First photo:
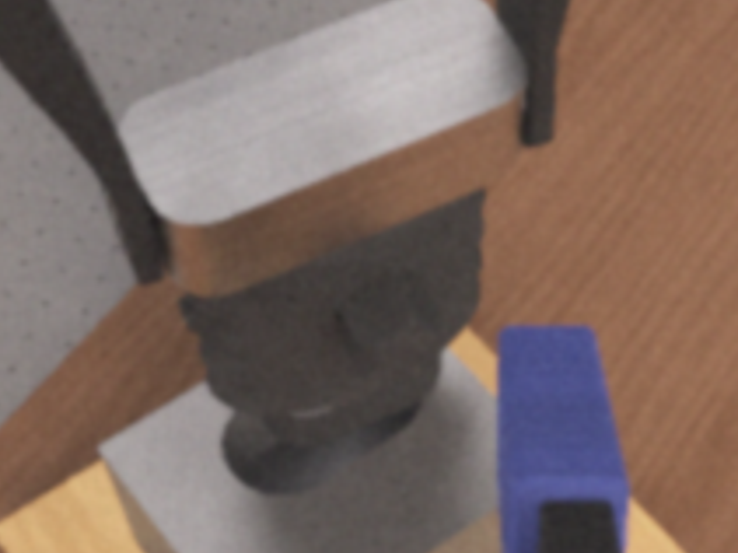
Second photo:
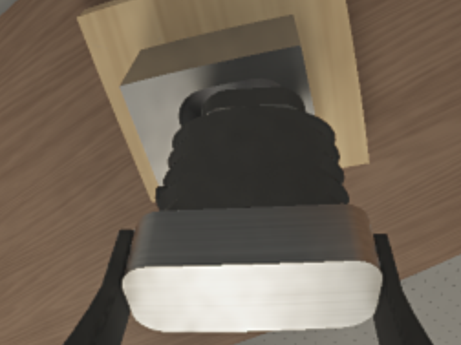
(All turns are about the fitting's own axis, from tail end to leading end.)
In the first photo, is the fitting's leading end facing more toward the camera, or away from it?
Away
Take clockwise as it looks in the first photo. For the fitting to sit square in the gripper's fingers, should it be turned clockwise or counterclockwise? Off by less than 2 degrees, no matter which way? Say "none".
Clockwise
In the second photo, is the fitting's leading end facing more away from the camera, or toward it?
Away
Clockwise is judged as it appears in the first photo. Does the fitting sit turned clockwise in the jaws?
No
